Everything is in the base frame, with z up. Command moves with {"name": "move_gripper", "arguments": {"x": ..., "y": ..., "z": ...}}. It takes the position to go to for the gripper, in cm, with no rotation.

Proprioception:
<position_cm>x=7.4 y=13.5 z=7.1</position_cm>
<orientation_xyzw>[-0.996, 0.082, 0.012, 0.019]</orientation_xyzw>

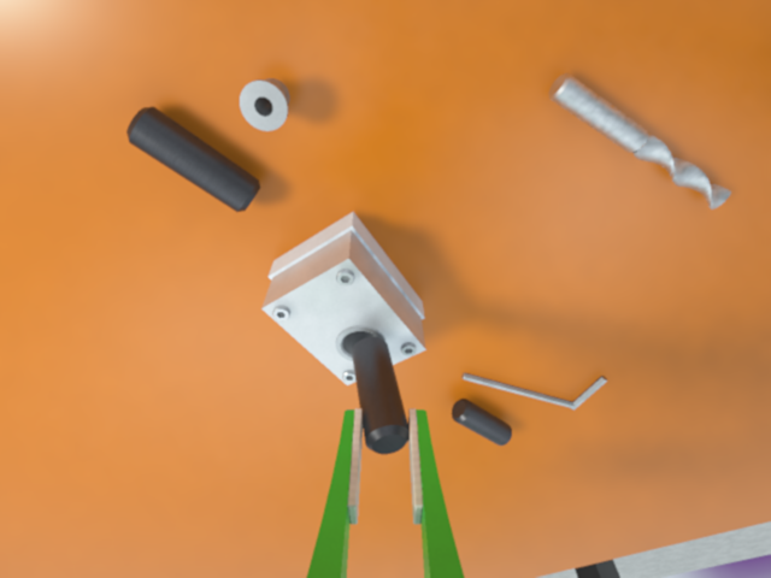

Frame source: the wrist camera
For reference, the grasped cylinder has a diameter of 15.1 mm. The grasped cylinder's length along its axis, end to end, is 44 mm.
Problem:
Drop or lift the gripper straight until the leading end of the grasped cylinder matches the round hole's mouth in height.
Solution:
{"name": "move_gripper", "arguments": {"x": 7.4, "y": 13.5, "z": 6.8}}
